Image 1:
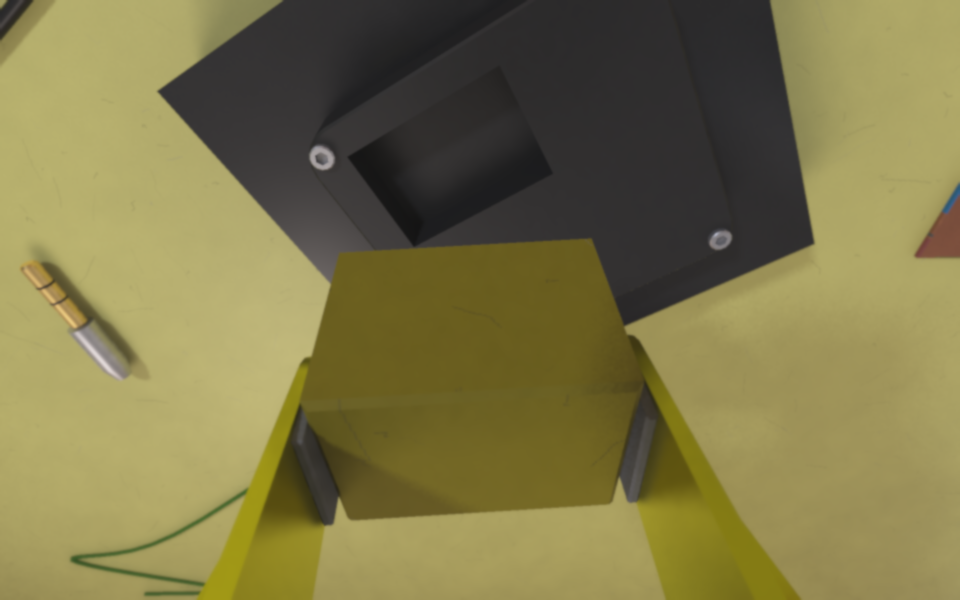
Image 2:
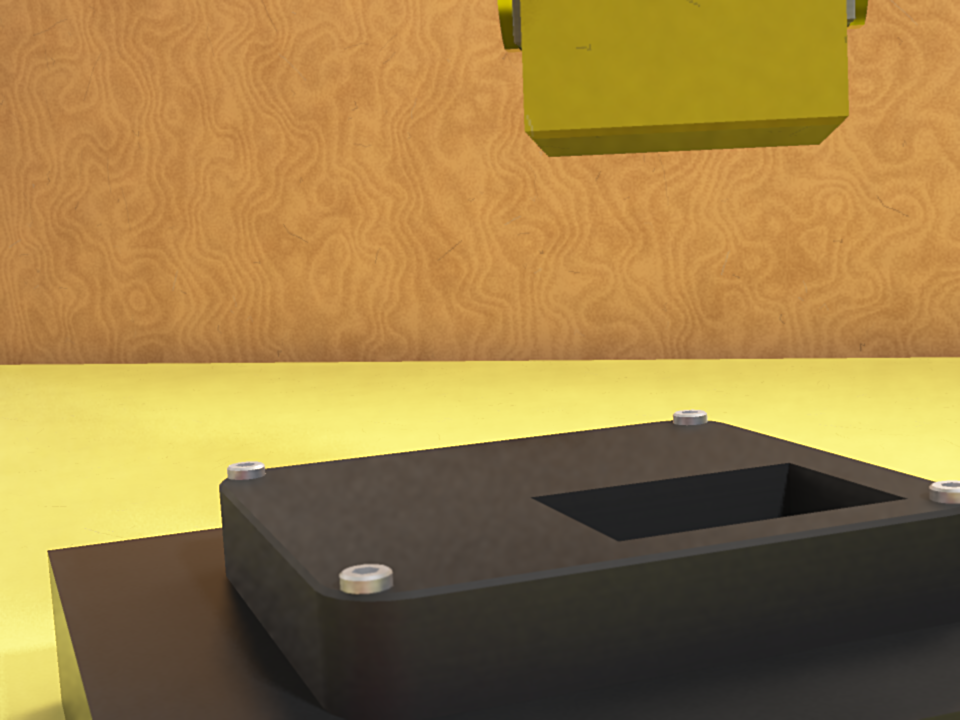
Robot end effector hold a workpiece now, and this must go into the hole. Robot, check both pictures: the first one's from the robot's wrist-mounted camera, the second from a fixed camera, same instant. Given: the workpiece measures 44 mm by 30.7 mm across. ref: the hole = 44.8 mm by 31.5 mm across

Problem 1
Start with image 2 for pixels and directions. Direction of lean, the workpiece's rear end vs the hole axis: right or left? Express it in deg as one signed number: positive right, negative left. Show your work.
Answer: Leading end at (683, 142)
20 mm back along its center line: (679, 5)
If it were straight, that would be at (678, 3)
The difference has a component of 1.6 px right
At about 6.92 px/mm, that's 1.6 / 6.92 = 0.2 mm
Its rear end leans asin(0.2 / 20) = 1° that way, so its leading end points left
Answer: 1
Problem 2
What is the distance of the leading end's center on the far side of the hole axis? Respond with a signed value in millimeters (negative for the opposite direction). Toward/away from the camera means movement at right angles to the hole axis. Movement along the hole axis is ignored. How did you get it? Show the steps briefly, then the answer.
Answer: Image 2: leading end at (683, 142), hole at (712, 498)
Image 1: leading end at (469, 307), hole at (452, 165)
Let g be the gap along the axis, d the offset away from image 2's camera, and s the offset to the right in image 2
s ≈ -2.2 mm
In image 2 it looks 52.3 mm out along the axis: 0.98 g + 0.22 d = 52.3
In image 1 it looks 26.9 mm out along the axis: 0.37 g + 0.93 d + 0.01 s = 26.9
Solving: g = 51.5 mm, d = 8.5 mm
Answer: 8.5
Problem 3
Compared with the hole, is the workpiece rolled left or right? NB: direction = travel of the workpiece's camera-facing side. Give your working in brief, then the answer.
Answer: Across its leading end, its midline runs from (541, 148) to (829, 135)
Matched to the hole, that would run from (551, 141) to (807, 142)
So it's rolled about 27° left
Answer: Left
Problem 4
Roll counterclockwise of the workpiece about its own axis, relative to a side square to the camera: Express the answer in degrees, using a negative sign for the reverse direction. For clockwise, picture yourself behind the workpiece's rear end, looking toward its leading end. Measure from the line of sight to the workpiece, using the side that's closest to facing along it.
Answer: 1
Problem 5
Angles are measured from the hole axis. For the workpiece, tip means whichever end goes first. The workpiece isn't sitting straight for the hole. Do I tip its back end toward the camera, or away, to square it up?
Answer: Toward
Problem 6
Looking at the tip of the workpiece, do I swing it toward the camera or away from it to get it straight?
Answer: Away
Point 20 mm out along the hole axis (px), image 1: (453, 197)
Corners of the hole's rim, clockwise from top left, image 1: (346, 156), (499, 65), (553, 173), (413, 247)
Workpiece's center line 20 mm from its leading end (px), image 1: (473, 387)
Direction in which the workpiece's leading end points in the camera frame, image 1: [-0.05, -0.65, 0.76]
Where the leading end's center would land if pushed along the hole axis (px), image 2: (697, 486)
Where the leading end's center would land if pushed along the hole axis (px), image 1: (461, 194)
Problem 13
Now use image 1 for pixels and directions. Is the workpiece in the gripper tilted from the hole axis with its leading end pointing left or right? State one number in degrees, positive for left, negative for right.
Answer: -1
